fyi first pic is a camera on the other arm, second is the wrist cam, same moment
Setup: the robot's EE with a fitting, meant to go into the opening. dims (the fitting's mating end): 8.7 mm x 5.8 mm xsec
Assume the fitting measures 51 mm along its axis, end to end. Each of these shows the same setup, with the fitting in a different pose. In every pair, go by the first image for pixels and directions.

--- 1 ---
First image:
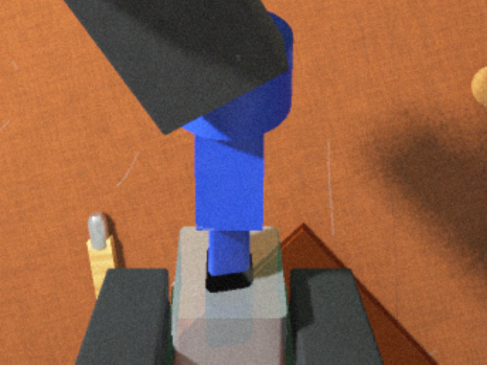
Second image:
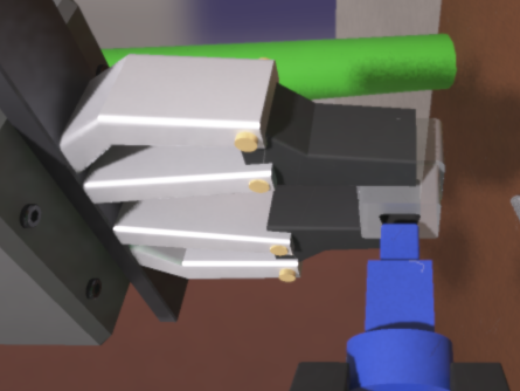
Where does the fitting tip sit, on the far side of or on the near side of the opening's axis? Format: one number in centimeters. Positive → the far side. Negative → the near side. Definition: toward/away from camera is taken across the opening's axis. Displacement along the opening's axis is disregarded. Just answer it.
0.00
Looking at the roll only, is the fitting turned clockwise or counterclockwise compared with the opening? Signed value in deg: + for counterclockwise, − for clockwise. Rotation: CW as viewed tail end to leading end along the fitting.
0.0
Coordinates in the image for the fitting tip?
(229, 255)
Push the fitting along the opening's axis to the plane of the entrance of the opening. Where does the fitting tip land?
(229, 268)

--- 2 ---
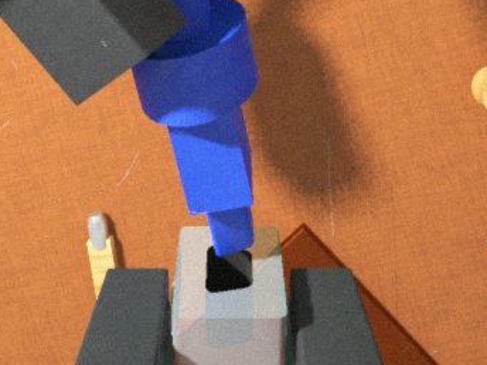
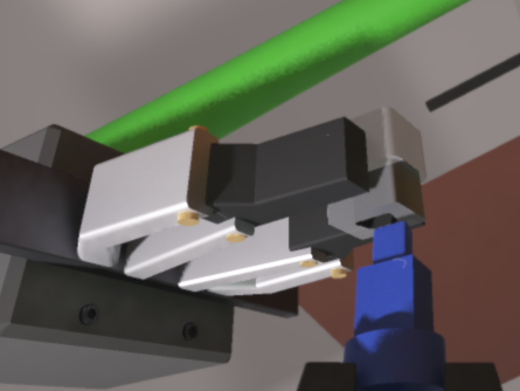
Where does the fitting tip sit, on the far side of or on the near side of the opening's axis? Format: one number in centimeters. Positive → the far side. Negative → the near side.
+0.38
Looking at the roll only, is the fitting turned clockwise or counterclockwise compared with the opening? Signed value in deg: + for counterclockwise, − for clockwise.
-0.2
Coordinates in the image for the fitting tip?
(235, 234)
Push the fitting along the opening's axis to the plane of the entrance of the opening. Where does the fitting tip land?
(235, 250)

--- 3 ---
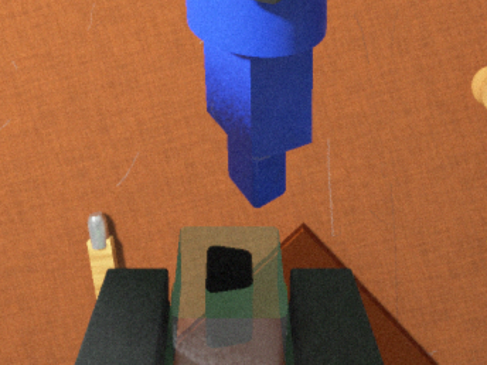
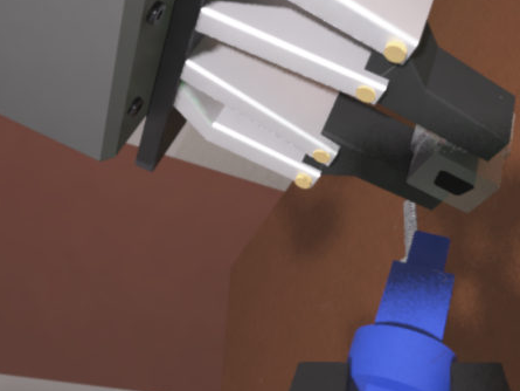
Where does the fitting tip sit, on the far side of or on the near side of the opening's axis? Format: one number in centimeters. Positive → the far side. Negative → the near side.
-0.02
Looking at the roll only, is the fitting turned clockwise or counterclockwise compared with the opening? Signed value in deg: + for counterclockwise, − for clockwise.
+26.4
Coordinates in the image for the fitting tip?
(258, 186)
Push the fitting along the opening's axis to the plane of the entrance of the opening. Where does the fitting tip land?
(257, 269)

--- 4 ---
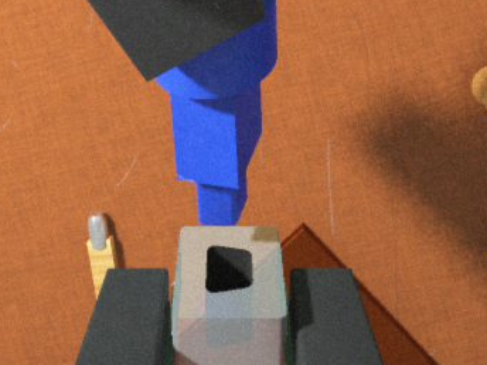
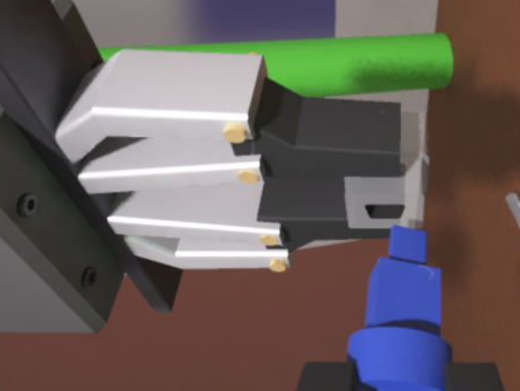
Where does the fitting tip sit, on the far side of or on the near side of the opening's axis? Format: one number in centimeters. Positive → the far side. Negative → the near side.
+0.52
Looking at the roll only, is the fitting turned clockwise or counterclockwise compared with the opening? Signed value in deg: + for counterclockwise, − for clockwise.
-16.5
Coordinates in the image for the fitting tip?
(224, 208)
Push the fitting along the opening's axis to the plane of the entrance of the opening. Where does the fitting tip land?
(224, 243)
